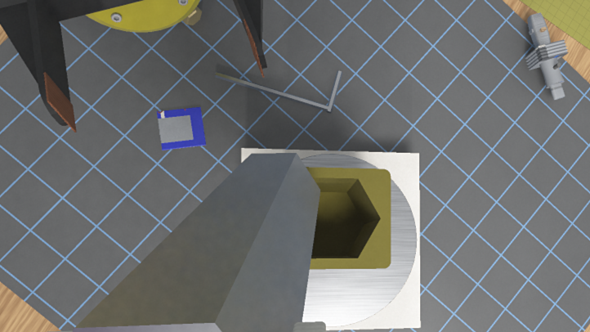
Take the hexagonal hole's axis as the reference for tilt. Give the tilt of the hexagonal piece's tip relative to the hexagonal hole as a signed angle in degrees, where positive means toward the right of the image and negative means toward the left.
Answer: +4°

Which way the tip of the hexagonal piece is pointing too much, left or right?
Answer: It points too much to the right.

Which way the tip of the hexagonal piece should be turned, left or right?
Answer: It should be turned to the left.

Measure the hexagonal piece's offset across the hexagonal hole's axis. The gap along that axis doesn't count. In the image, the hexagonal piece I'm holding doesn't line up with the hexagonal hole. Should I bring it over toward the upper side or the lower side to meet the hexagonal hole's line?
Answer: lower

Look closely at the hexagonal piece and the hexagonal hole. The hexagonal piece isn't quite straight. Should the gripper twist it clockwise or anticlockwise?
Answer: clockwise

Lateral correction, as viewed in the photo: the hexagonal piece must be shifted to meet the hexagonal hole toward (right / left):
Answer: Right

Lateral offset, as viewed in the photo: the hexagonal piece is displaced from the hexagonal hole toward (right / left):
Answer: Left

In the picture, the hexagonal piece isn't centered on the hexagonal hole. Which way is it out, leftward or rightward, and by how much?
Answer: Leftward, 26.4 mm

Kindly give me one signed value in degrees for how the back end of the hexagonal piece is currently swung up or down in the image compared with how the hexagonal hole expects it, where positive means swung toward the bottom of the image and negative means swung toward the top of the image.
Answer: +21°

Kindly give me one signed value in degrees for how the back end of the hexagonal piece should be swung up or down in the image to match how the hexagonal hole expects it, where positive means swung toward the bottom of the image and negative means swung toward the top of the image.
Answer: -21°
